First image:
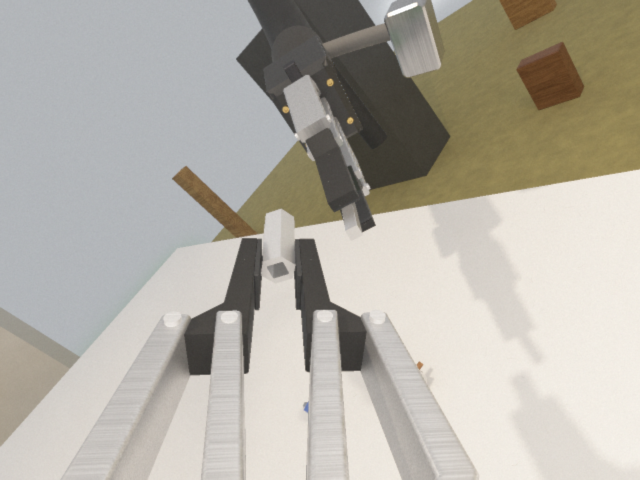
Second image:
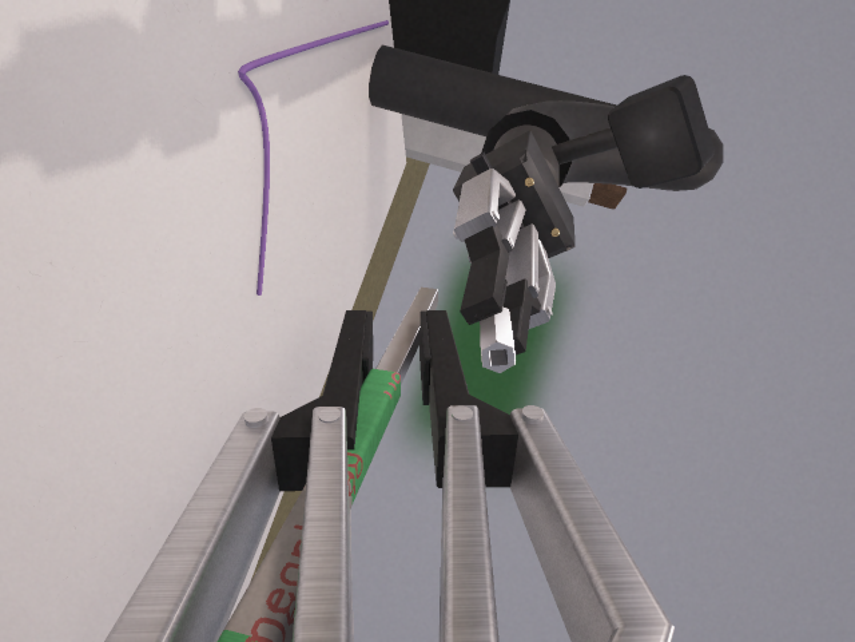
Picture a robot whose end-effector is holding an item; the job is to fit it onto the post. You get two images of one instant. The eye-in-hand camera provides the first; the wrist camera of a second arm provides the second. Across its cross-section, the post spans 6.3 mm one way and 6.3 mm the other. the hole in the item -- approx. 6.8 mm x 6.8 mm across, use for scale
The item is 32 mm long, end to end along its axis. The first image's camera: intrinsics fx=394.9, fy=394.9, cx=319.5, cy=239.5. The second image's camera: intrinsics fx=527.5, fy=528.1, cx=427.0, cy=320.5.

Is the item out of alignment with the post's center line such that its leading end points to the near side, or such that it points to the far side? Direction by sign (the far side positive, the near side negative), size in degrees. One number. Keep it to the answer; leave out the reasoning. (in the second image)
-4

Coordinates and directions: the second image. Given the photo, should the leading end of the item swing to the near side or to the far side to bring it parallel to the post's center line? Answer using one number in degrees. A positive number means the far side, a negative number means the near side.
+4

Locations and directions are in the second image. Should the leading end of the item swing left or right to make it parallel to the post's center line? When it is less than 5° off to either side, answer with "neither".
left

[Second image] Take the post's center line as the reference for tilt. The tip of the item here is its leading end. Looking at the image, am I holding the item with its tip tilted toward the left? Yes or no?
No

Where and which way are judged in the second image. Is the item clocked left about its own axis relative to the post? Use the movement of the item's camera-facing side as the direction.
yes

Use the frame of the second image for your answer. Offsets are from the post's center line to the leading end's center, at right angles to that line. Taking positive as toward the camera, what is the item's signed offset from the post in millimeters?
-19 mm
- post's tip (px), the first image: [354, 233]
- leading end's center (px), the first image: [279, 221]
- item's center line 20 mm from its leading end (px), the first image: [278, 250]
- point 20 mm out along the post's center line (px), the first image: [358, 255]
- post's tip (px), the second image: [429, 296]
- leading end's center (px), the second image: [498, 357]
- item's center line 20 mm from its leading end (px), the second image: [496, 331]
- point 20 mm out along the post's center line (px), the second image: [440, 273]
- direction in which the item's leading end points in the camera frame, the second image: [-0.07, 0.46, -0.88]
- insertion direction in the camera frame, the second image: [-0.22, 0.48, -0.85]
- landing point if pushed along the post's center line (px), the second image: [496, 367]
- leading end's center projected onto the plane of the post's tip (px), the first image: [280, 215]
